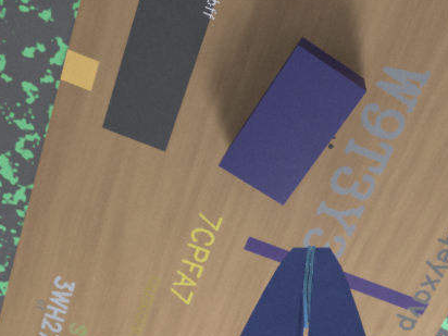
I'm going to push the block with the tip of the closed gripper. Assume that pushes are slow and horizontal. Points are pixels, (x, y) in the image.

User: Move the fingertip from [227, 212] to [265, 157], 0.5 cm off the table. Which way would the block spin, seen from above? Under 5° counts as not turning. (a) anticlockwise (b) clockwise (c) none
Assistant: c

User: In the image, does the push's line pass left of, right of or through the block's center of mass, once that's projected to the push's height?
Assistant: Through it

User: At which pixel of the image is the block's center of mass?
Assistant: [292, 121]

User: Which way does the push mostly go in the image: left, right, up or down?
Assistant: up
